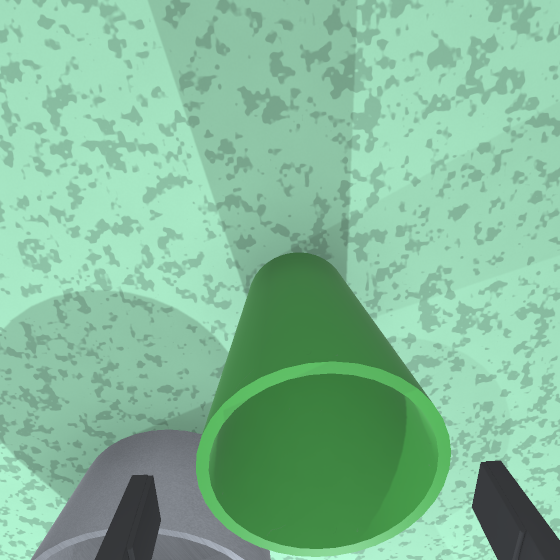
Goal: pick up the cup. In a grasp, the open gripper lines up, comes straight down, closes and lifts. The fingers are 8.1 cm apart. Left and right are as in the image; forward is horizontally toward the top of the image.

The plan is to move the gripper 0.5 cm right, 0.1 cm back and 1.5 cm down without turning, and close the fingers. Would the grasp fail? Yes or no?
No
